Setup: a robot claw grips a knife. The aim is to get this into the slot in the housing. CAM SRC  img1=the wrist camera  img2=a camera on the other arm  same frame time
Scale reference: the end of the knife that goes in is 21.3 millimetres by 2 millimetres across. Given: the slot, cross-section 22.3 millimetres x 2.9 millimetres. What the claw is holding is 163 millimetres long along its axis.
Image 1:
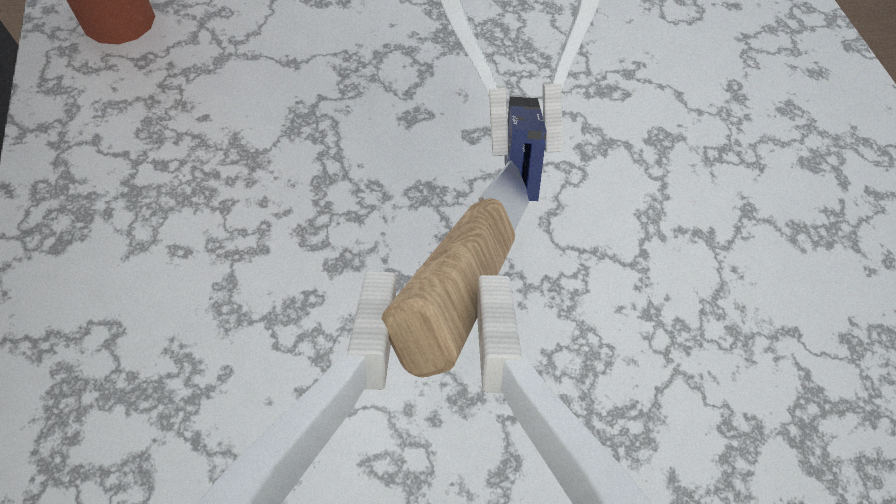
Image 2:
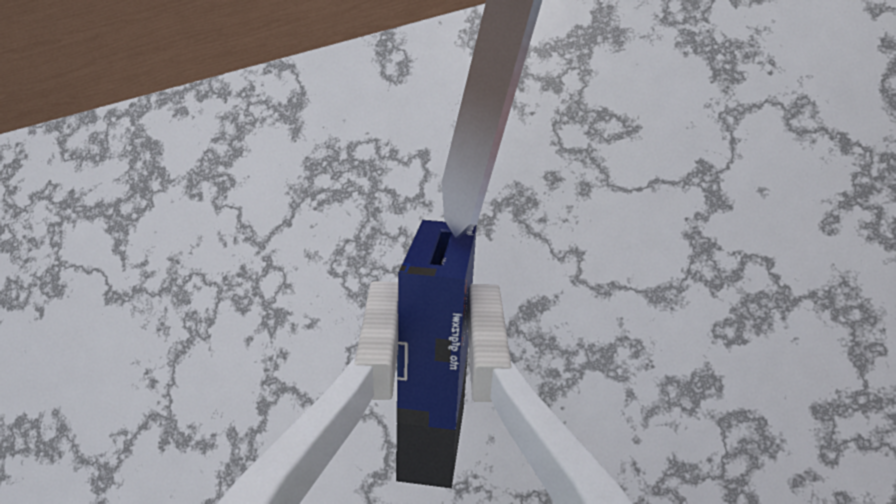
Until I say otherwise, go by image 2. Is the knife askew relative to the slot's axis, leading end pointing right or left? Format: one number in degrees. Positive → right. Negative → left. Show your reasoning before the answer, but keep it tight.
Leading end at (451, 228)
50 mm back along its center line: (502, 37)
If it were straight, that would be at (461, 27)
The difference has a component of 40.1 px right
At about 4.42 px/mm, that's 40.1 / 4.42 = 9.1 mm
Its rear end leans asin(9.1 / 50) = 10° that way, so its leading end points left
Answer: -10

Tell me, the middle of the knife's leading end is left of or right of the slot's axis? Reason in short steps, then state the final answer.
Leading end at (451, 228), slot at (441, 246)
Gap along the axis ≈ 3.2 mm
Pushed straight in, it lands at (450, 239)
Its miss has a component of 9.1 px right
Scale that way ≈ 3.77 px/mm
Offset = 9.1 / 3.77 = 2.4 mm
Answer: Right

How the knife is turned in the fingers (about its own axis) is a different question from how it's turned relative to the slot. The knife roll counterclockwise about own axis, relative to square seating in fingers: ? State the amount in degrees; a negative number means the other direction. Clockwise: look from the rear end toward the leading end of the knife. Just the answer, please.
27

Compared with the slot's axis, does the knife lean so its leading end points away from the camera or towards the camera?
Away

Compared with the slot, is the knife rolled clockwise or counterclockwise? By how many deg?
Counterclockwise, 28 degrees

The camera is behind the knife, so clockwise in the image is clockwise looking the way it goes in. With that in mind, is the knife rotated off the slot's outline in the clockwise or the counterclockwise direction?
It's rotated off in the counterclockwise direction.

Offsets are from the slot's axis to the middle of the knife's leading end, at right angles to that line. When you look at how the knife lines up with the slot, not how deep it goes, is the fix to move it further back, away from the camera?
No

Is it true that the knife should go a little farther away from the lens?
No
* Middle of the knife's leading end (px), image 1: (521, 178)
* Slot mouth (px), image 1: (525, 166)
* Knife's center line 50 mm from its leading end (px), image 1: (502, 206)
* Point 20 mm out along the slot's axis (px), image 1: (527, 181)
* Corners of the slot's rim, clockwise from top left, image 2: (441, 229), (451, 230), (441, 264), (429, 263)
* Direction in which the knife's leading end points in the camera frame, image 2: [-0.22, 0.82, 0.52]
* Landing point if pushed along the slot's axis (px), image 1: (520, 175)

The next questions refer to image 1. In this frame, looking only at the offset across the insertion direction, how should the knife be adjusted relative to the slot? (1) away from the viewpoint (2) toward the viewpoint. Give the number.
2

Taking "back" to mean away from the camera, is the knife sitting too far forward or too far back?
too far back
